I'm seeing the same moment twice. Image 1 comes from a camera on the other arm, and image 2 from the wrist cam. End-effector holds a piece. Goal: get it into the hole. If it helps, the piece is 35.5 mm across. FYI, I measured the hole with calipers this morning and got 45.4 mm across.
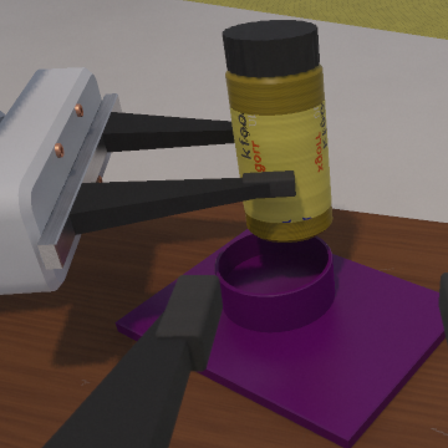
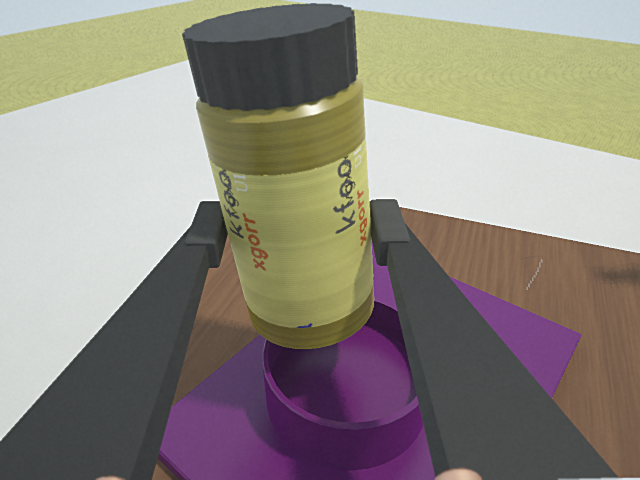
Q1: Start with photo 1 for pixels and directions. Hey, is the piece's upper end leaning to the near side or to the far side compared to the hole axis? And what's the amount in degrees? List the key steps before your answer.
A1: If it were straight, the piece would be seen about 58° from end-on
It's seen about 64° from end-on
Its upper end leans 64 - 58 = 6° to the far side, so its lower end points to the near side
So: Far side, 6 degrees

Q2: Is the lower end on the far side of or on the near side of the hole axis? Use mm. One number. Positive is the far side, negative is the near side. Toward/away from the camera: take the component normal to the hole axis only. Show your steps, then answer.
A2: Photo 1: lower end at (290, 224), hole at (273, 259)
Photo 2: lower end at (312, 306), hole at (348, 350)
Let g be the gap along the axis, d the offset away from photo 1's camera, and s the offset to the right in photo 1
s ≈ 8.7 mm
In photo 1 it looks 13.3 mm out along the axis: 0.82 g + 0.57 d - 0.01 s = 13.3
In photo 2 it looks -10.9 mm across the axis (right is positive): -0.99 d - 0.16 s = -10.9
Solving: g = 9.6 mm, d = 9.6 mm
So: 9.6

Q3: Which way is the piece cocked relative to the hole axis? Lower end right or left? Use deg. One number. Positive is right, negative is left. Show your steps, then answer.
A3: Lower end at (290, 224)
50 mm back along its center line: (277, 103)
If it were straight, that would be at (276, 108)
The difference has a component of 2.3 px right
At about 2.71 px/mm, that's 2.3 / 2.71 = 0.8 mm
Its upper end leans asin(0.8 / 50) = 1° that way, so its lower end points left
So: -1
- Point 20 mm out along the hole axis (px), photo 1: (267, 217)
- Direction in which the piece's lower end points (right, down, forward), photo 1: [0.04, 0.82, 0.57]
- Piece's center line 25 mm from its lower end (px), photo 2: (301, 234)
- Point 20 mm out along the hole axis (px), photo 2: (350, 298)
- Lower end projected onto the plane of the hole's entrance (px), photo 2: (312, 330)
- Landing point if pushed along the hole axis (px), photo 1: (292, 244)

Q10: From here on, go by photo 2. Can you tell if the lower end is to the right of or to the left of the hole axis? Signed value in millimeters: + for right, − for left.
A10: -10.4

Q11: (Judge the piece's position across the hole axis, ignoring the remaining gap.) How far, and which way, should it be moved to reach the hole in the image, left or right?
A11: 10.4 mm right
